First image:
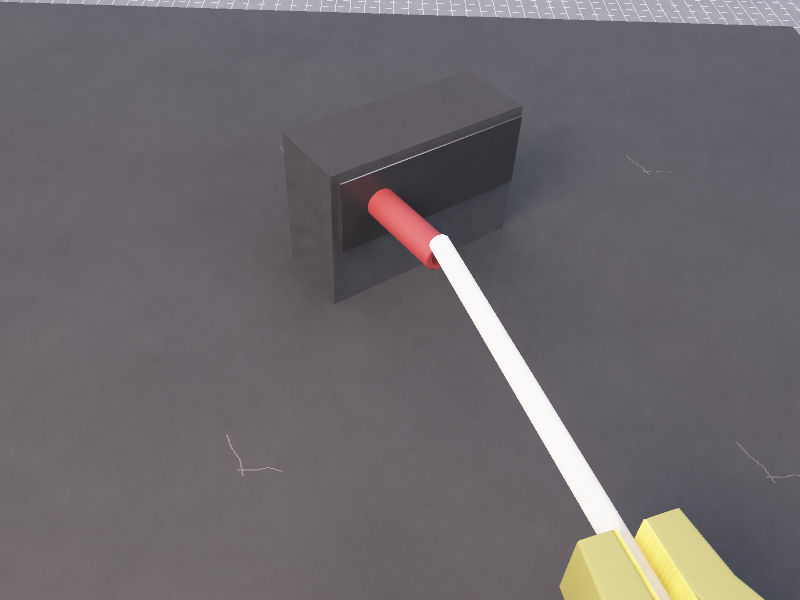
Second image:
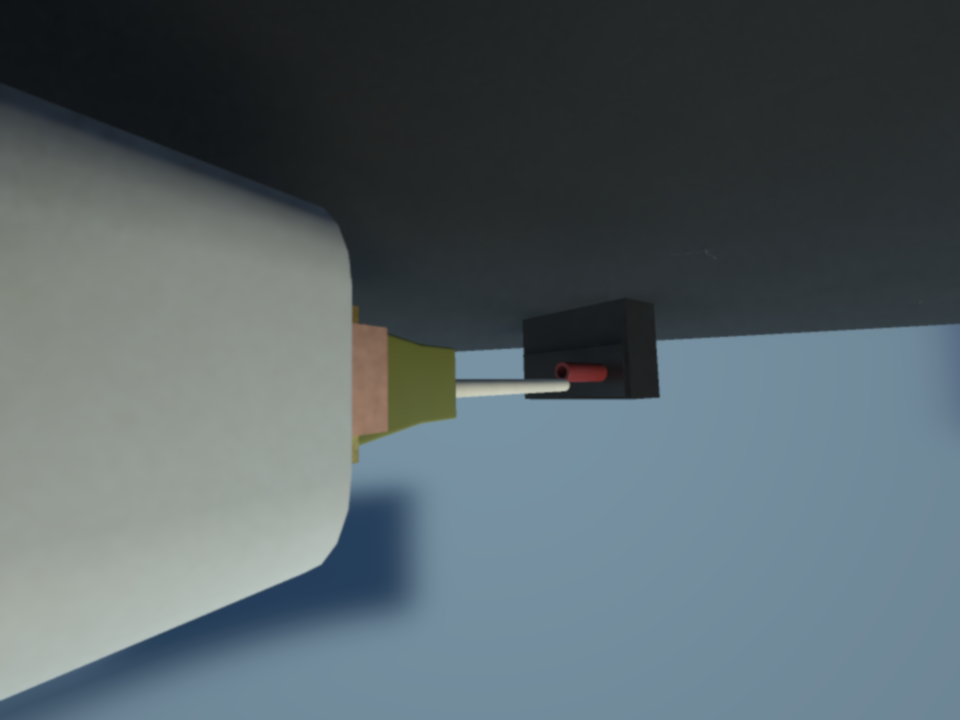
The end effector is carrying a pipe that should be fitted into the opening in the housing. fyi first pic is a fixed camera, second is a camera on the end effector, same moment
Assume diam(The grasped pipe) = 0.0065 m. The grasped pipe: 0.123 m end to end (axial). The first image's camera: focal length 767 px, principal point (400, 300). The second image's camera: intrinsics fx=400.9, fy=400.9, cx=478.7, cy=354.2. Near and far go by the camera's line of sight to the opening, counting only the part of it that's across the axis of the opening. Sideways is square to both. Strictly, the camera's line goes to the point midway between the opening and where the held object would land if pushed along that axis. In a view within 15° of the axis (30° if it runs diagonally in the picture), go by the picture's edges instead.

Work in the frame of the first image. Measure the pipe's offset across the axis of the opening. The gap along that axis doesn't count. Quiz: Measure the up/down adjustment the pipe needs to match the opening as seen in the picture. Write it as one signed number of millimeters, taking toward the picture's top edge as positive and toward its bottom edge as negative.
-2.9 mm

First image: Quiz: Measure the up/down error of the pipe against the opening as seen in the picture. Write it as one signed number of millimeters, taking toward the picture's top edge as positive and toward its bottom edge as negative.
+2.9 mm

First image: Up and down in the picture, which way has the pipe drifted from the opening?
Up

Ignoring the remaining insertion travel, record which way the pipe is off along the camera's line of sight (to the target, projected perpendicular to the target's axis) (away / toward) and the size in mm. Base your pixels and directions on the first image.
Toward, 6.6 mm

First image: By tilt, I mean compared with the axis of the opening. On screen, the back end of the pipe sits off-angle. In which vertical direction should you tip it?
Up

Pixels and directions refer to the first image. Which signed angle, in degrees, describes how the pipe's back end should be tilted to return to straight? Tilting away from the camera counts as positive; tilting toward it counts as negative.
+10°
